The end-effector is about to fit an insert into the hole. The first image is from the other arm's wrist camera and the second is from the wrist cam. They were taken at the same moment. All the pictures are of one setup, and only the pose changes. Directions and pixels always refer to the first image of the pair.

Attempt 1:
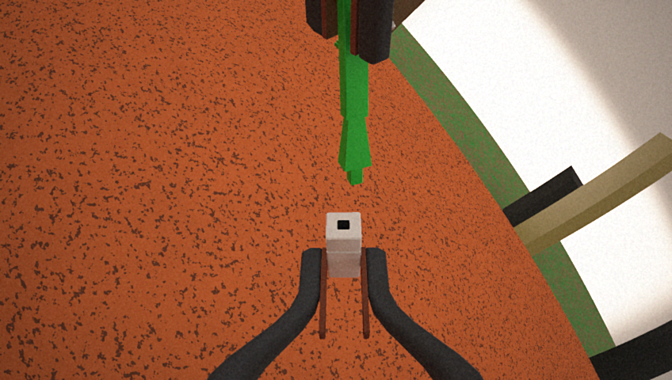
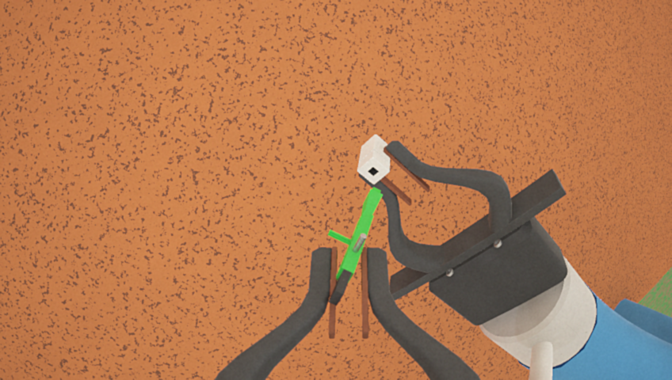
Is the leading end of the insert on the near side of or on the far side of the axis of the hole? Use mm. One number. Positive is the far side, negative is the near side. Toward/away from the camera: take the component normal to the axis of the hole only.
0.2
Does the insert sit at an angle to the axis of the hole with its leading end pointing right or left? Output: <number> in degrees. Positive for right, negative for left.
1
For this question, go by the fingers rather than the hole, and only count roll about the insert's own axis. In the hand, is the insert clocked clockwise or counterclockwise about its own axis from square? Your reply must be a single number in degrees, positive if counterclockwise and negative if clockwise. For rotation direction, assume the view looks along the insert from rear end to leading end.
-22
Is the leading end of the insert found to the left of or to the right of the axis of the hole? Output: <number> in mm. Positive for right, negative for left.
3.3
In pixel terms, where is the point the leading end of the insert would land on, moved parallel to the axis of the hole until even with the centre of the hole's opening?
(353, 224)

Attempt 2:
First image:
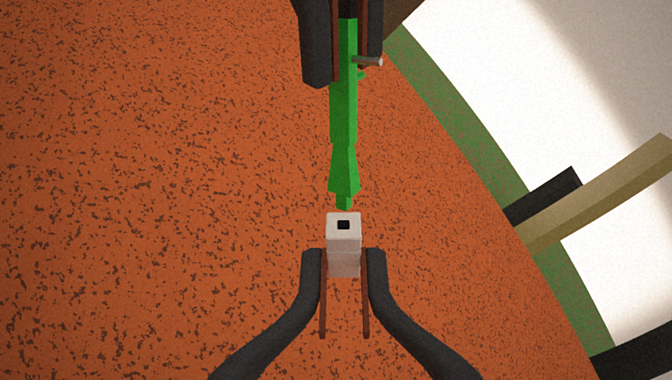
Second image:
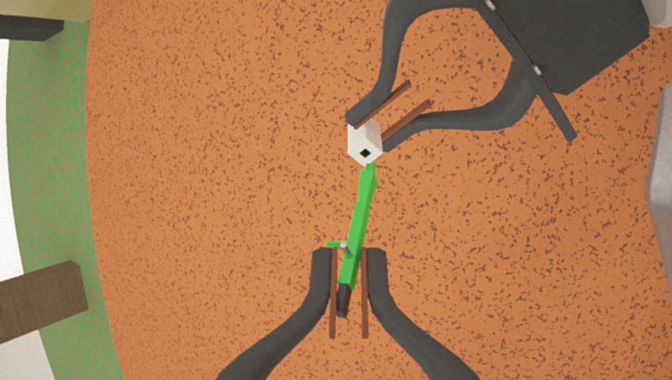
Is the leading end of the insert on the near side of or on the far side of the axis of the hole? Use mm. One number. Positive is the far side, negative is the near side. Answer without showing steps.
-3.0
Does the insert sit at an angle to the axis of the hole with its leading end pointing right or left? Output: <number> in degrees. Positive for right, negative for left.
0
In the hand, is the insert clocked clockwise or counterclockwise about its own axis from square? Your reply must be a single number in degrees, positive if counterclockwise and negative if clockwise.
15
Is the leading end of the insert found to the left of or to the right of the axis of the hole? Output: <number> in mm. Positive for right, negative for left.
0.2
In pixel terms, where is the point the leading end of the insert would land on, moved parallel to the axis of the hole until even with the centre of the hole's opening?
(344, 232)

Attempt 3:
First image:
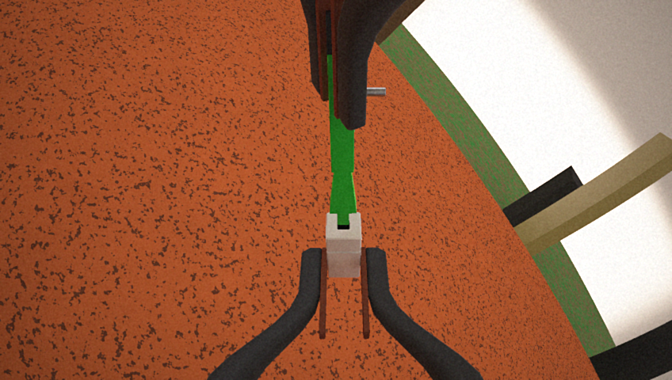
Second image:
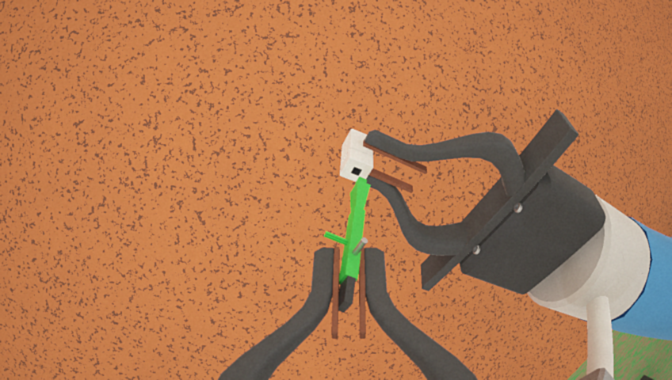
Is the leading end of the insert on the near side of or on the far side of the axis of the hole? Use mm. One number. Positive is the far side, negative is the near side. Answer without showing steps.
-2.4
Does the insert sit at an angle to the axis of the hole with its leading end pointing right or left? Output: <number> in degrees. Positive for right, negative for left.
0
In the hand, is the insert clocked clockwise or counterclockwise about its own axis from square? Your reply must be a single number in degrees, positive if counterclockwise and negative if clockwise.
-25
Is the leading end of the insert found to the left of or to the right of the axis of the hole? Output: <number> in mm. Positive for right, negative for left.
-0.1
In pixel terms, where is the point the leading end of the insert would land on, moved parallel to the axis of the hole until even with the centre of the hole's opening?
(343, 230)

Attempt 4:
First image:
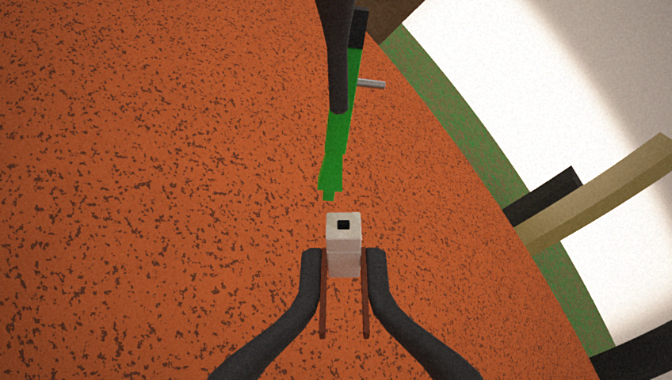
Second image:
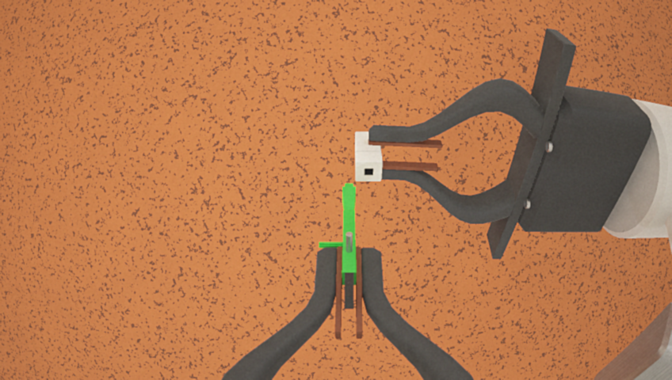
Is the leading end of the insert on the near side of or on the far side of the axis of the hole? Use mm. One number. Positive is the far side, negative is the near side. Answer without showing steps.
8.6
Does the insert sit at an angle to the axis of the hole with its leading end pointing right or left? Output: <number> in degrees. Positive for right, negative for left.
-8
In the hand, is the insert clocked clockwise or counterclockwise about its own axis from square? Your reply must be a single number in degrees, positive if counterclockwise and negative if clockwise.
0
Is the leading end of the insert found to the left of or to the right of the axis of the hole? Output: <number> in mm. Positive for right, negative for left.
-4.7
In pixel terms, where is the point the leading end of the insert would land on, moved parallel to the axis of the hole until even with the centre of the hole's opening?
(328, 205)

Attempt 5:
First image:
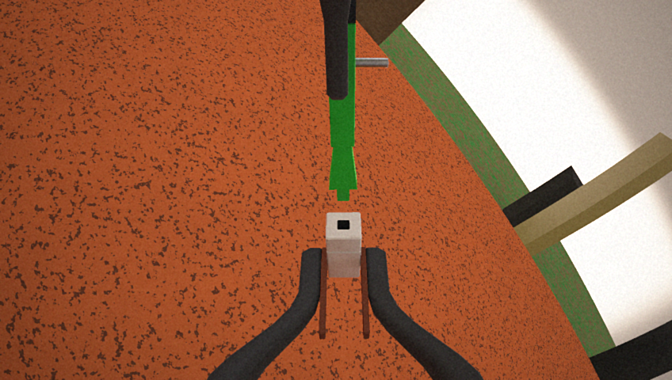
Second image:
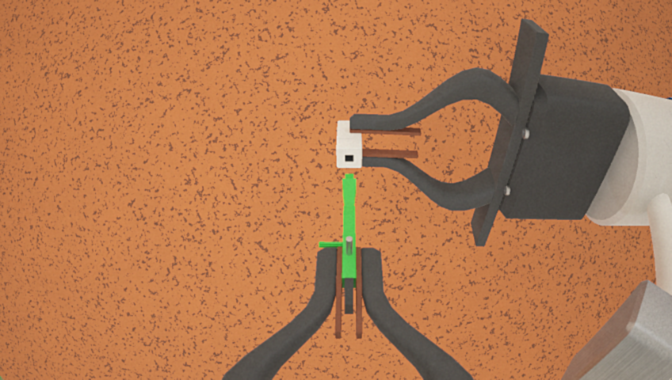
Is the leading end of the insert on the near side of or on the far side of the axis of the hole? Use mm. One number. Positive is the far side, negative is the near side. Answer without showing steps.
0.0
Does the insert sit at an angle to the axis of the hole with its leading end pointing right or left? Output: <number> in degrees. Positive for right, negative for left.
0
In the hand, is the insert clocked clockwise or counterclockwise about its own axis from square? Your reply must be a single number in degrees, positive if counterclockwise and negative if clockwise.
0
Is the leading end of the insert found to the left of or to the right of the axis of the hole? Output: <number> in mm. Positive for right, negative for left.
0.0
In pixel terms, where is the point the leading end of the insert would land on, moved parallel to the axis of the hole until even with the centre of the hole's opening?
(343, 224)
